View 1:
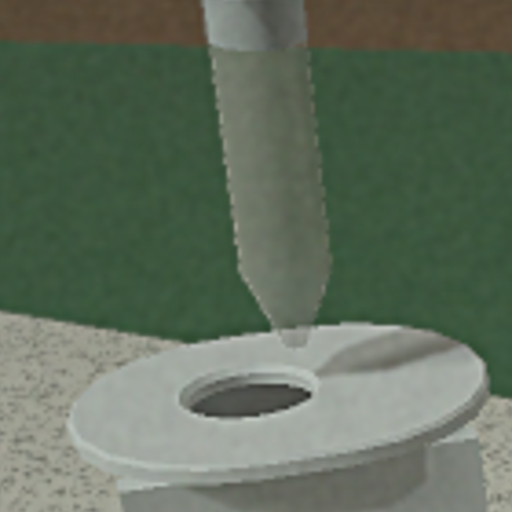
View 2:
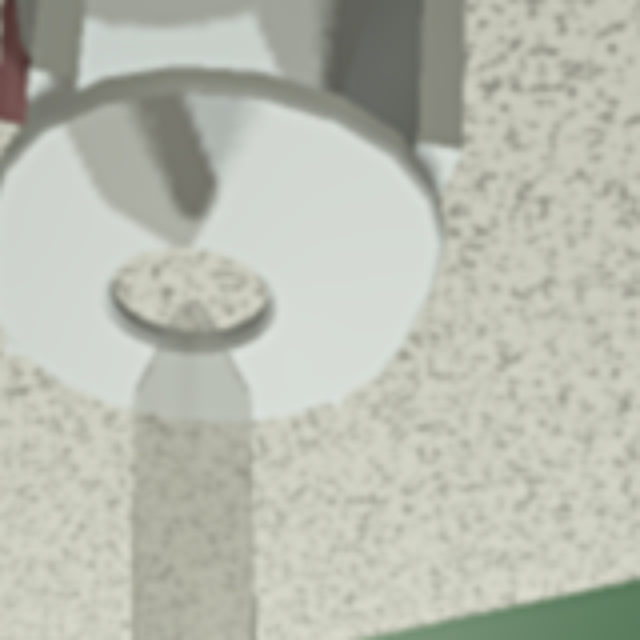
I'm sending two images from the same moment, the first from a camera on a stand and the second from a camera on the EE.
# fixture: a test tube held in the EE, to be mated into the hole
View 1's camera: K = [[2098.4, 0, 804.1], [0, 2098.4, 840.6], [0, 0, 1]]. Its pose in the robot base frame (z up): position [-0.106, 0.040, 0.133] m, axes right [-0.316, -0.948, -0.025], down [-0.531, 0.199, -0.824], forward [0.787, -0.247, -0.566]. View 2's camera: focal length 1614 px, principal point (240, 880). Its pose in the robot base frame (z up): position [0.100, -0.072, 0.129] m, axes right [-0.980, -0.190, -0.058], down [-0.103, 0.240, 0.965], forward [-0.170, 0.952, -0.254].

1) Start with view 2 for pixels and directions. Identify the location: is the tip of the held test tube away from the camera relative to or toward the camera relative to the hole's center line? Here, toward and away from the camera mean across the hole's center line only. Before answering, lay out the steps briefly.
View 2: leading end at (191, 308), hole at (189, 303)
View 1: leading end at (295, 343), hole at (249, 390)
Let g be the gap along the axis, d the offset away from view 2's camera, and s the offset to the right in view 2
s ≈ 0.2 mm
In view 2 it looks 0.3 mm out along the axis: 0.83 g + 0.56 d = 0.3
In view 1 it looks 4.9 mm across the axis (right is positive): -0.99 d + 0.16 s = 4.9
Solving: g = 3.7 mm, d = -4.9 mm
Answer: Toward
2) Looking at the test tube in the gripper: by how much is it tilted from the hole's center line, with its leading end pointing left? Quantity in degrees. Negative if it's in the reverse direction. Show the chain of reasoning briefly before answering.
Leading end at (191, 308)
20 mm back along its center line: (193, 565)
If it were straight, that would be at (172, 568)
The difference has a component of 21.0 px right
At about 14.88 px/mm, that's 21.0 / 14.88 = 1.4 mm
Its rear end leans asin(1.4 / 20) = 4° that way, so its leading end points left
Answer: 4
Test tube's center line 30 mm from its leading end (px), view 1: (254, 12)
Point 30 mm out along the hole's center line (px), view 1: (188, 59)
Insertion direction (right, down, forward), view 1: [0.03, 0.82, 0.57]
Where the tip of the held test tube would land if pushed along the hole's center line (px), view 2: (194, 263)
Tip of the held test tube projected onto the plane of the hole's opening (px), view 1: (301, 381)
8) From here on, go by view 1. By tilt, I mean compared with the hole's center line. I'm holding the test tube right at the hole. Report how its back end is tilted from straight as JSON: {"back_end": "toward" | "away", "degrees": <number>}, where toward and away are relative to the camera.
{"back_end": "toward", "degrees": 4}
